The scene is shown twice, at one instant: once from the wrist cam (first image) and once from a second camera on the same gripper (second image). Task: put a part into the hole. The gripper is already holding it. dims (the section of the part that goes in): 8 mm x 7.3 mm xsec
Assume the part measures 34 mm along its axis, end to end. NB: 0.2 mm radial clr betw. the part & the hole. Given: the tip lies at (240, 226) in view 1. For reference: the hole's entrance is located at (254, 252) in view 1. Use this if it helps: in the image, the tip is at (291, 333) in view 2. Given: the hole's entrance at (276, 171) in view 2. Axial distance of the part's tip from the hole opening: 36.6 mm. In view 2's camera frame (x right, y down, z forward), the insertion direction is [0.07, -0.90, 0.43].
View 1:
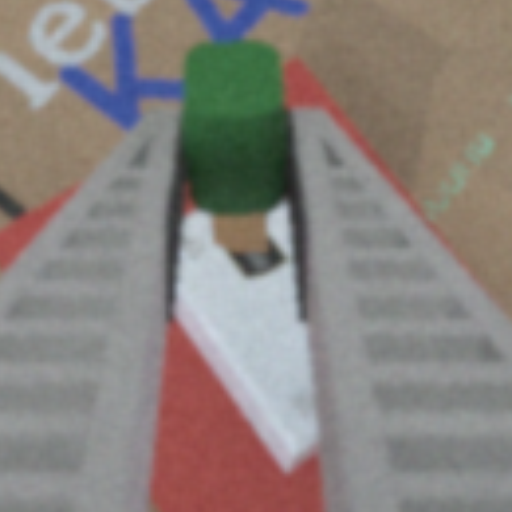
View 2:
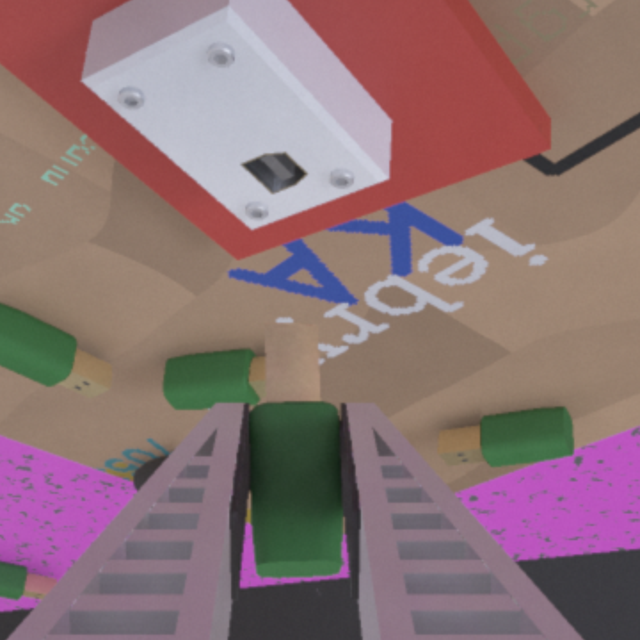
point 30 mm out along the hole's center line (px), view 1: (272, 176)
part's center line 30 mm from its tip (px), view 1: (233, 95)
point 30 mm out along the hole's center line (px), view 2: (260, 330)
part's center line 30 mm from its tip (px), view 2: (297, 543)
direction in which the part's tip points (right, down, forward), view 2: [-0.03, -0.95, 0.30]
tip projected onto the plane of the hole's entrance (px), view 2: (308, 128)
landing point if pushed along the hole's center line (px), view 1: (223, 313)
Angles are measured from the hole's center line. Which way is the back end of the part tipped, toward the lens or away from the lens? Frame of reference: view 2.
Away from the lens
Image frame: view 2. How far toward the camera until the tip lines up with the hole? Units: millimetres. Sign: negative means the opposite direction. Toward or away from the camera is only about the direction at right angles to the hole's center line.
-11.0
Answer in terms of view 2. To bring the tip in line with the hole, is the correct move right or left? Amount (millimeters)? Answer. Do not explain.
left, 4.4 mm
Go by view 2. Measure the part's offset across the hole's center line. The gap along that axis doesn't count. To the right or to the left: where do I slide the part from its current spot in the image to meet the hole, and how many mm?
To the left, 4.4 mm
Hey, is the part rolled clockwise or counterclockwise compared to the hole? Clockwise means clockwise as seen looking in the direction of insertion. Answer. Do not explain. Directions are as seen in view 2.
clockwise
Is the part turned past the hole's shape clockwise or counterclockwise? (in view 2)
clockwise
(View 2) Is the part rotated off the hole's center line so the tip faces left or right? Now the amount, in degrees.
left, 6°
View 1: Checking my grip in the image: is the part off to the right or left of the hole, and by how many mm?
Left, 2.9 mm
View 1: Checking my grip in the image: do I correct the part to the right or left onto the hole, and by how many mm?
Right, 2.9 mm
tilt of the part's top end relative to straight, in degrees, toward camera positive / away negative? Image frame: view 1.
-7°
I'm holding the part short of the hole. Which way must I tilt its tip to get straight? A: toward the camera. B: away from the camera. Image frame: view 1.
B
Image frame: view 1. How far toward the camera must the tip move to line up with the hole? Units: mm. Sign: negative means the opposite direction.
-11.5
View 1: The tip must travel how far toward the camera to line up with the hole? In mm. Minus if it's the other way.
-11.5
